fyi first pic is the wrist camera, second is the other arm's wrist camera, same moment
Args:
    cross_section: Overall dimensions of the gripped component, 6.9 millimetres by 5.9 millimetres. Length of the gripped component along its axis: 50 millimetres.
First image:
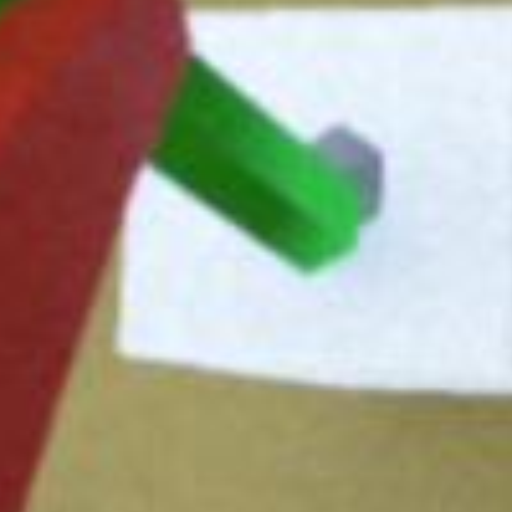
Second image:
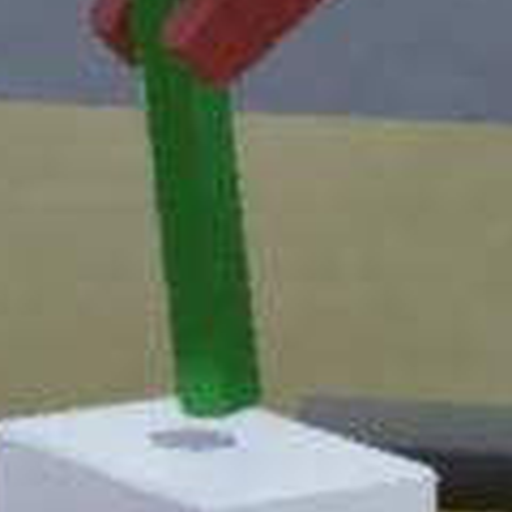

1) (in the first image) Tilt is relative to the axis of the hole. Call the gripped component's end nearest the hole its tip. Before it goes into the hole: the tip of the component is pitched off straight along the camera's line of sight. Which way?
Toward the lens
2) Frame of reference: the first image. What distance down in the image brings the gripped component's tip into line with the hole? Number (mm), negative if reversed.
-2.4
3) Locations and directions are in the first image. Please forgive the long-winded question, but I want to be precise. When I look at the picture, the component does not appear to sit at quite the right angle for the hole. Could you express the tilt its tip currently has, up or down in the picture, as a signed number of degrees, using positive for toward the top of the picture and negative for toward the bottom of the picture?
-10°
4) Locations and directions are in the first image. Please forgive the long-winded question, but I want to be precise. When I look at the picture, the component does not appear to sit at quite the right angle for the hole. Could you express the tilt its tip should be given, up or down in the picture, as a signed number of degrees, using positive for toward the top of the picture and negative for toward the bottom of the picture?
+10°
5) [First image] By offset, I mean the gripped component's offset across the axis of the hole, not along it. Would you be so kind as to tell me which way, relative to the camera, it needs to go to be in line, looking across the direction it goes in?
Away from the camera
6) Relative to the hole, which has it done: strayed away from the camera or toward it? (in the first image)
toward
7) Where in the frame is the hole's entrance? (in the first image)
(336,182)
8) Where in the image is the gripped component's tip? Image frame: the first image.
(317,220)
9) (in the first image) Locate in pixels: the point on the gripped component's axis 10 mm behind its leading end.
(236,160)
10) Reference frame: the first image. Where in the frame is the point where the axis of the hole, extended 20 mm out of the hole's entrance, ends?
(158,117)
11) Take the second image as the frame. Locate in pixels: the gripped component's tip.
(220,405)
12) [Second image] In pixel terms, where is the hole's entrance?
(192,439)
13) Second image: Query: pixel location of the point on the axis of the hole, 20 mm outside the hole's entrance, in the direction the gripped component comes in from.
(203,172)
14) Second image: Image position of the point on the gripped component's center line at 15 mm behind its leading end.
(198,212)
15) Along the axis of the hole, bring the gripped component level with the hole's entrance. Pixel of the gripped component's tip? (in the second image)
(218,435)
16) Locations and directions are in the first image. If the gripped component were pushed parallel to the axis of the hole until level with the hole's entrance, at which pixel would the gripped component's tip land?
(335,226)
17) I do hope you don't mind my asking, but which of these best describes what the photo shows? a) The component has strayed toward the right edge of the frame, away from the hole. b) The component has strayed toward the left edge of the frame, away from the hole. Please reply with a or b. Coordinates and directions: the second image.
a
